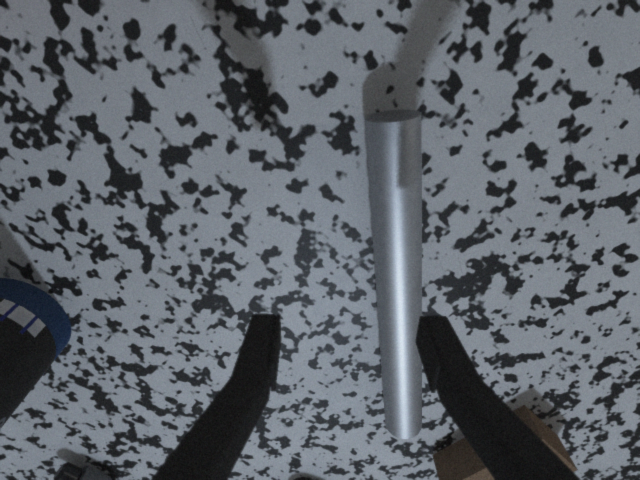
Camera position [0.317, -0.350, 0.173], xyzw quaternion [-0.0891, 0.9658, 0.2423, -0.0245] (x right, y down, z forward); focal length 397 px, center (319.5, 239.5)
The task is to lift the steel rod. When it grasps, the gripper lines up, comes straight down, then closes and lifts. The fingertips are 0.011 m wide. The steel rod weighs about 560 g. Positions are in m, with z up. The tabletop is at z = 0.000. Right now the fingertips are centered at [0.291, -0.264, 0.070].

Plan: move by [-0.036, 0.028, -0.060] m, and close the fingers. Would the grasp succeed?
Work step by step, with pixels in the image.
Open fingertips: [353, 300] and [443, 301]
Their height above the table: 0.010 m
Way in: clear.
The fingers overlap it by 0.013 m from their tips.
Width at the pads: 0.023 m
Once gripped, the pads press on it about 10° from head-on.
Weight: about 560 g
Center of mass: [399, 302], 0.001 m horizontally from the middle of where it's gripped
The pads can hold that.
Answer: Yes

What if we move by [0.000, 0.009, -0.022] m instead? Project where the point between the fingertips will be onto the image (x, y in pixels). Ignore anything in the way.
[340, 307]

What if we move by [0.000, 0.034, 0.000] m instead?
[329, 396]

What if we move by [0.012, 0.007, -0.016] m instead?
[310, 309]

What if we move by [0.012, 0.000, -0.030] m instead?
[314, 273]

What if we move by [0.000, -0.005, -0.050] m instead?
[343, 244]

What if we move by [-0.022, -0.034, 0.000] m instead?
[444, 253]

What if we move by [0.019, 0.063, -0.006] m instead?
[272, 425]

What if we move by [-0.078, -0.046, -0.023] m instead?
[588, 215]
